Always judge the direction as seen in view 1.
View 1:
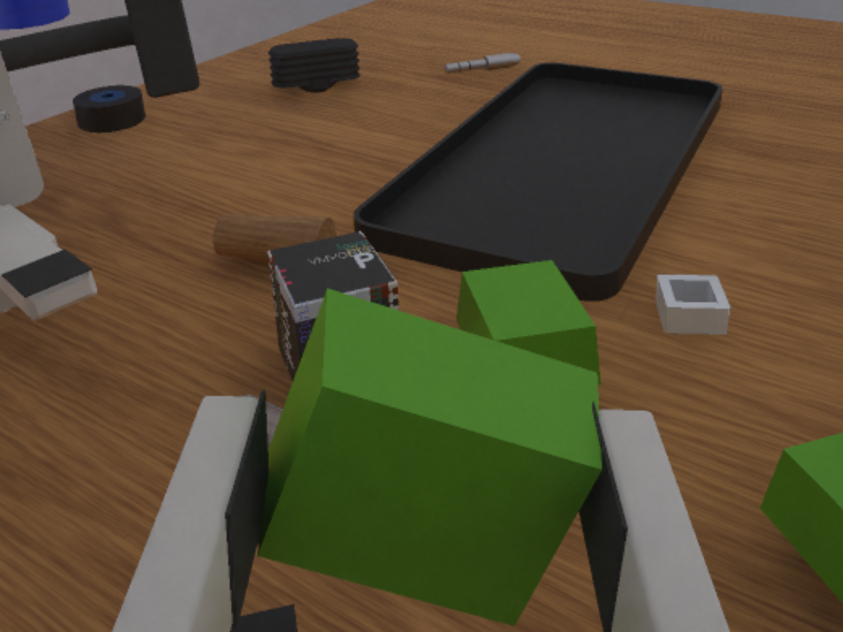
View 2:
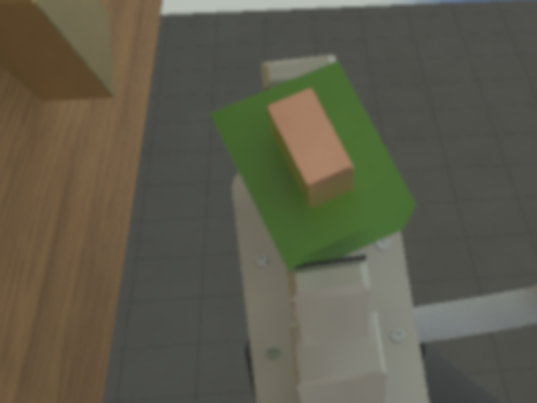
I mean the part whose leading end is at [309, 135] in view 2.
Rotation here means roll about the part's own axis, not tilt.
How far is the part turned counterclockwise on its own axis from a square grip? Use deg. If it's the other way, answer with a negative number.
-17.8
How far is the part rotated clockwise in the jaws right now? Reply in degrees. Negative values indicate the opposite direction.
17.8
